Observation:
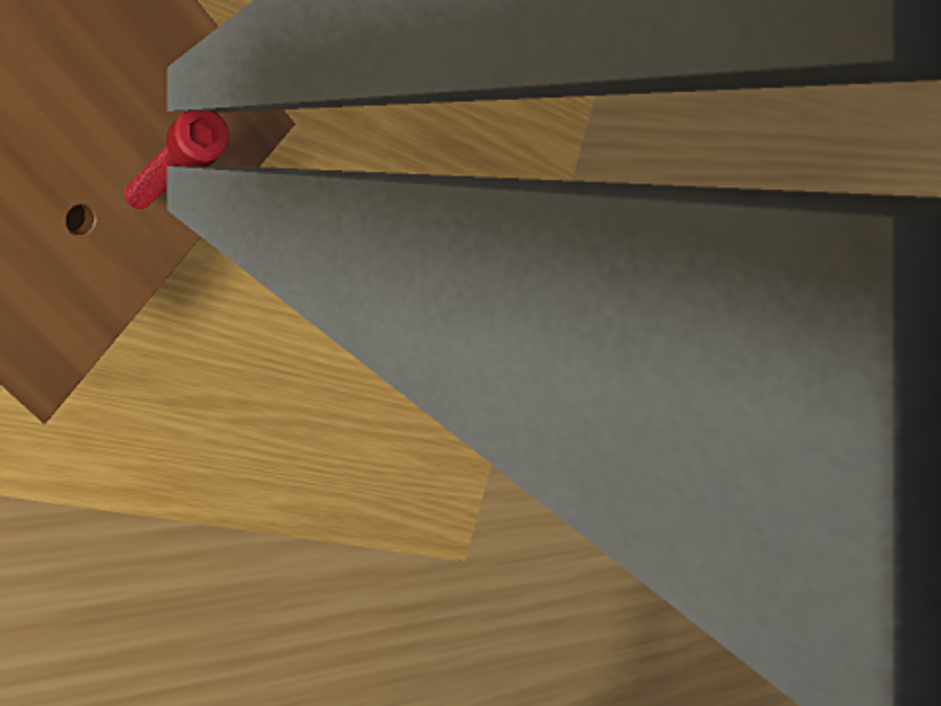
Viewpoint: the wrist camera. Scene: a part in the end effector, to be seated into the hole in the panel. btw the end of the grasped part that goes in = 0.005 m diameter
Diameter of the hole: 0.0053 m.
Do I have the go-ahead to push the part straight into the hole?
No. Tilt the part's rear end 18° toward the bottom of the picture and 19° away from the viewer, pivoting on its tip. Shift the part 0.7 cm toward the bottom of the picture and 0.4 cm toward the viewer. Then slide it straight in.

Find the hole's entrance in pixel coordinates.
[81, 220]

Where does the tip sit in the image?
[137, 195]

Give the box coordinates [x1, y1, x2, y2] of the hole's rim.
[67, 205, 94, 235]

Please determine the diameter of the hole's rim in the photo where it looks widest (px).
31 px

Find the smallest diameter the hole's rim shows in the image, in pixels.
27 px

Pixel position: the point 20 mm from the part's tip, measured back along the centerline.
[175, 159]

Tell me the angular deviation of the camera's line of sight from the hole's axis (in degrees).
27°

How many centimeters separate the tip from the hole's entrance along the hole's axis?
0.9 cm

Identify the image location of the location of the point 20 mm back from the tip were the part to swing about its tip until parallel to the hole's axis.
[203, 214]

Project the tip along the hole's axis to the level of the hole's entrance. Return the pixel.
[113, 188]

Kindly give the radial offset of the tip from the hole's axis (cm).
0.8 cm
